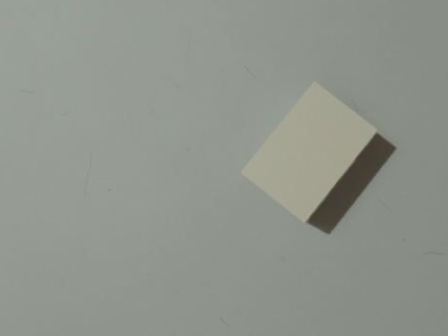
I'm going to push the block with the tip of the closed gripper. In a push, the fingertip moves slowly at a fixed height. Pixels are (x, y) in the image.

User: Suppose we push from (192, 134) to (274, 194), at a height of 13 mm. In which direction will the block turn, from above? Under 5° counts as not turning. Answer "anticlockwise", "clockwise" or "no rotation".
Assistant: anticlockwise
